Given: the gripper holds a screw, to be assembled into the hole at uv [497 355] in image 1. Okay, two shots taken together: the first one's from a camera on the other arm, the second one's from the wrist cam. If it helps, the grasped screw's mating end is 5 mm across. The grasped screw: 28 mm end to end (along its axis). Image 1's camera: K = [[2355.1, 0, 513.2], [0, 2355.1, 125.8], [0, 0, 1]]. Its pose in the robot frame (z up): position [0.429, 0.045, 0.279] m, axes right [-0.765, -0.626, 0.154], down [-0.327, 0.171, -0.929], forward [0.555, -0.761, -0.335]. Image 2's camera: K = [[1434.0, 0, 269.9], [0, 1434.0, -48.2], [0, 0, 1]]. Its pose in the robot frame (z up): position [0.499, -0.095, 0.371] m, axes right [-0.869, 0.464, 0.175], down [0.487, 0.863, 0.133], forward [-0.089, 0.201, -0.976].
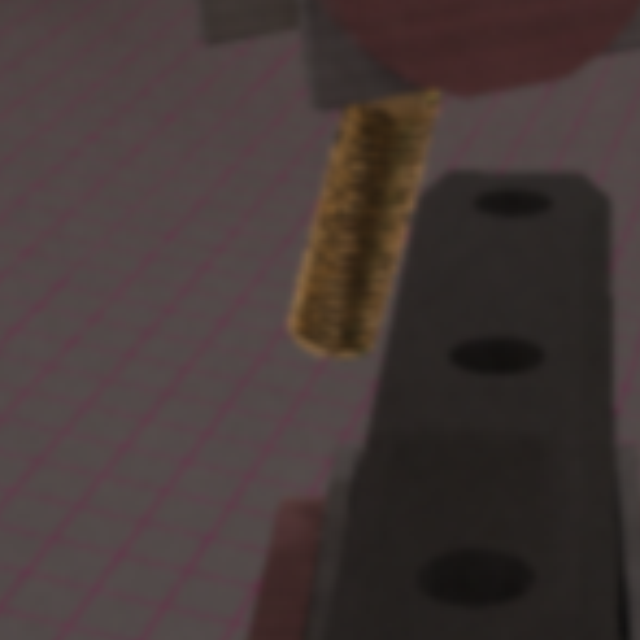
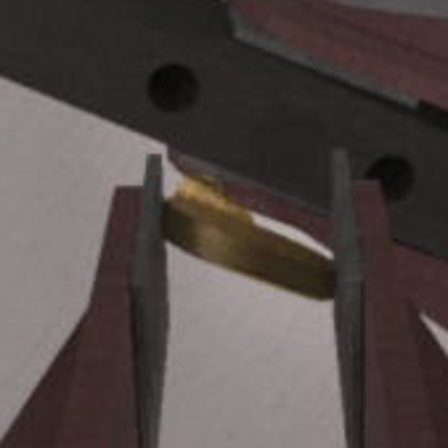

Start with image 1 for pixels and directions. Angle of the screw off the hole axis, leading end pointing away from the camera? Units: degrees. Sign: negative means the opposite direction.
+7
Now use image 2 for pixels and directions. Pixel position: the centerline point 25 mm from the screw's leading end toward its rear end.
x=257, y=258
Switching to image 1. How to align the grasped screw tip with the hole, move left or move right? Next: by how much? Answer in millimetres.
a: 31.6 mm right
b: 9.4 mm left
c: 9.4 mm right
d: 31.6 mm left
c
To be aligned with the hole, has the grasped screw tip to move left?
No
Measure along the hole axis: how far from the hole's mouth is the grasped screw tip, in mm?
3.8 mm
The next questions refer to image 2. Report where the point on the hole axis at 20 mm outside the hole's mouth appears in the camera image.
x=176, y=162
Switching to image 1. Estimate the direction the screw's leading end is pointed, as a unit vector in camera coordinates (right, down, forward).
[-0.25, 0.88, 0.39]
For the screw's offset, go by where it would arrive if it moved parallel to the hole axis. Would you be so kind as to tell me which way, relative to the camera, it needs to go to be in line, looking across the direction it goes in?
Away from the camera
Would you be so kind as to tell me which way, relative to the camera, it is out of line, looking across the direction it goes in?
Toward the camera
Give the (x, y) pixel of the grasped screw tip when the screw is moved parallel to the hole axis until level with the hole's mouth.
x=332, y=401
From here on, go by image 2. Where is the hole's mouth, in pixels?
x=173, y=88
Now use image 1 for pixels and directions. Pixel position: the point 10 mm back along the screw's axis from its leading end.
x=372, y=177
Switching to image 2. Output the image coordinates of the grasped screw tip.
x=196, y=195
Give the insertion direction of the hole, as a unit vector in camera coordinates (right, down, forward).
[-0.08, -0.26, 0.96]
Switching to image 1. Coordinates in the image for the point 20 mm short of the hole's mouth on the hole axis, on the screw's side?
x=496, y=22
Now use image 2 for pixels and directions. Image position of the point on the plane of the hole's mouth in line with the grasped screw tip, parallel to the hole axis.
x=195, y=181
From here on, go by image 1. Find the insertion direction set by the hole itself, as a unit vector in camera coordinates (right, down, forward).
[0.00, 0.95, 0.30]
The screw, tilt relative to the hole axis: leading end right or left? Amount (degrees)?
Left, 14 deg
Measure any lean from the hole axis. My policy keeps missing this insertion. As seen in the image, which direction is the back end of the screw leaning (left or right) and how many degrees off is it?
Right, 14 degrees
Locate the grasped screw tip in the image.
x=330, y=336
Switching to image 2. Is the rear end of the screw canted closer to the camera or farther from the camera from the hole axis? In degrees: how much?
Closer, 11 deg
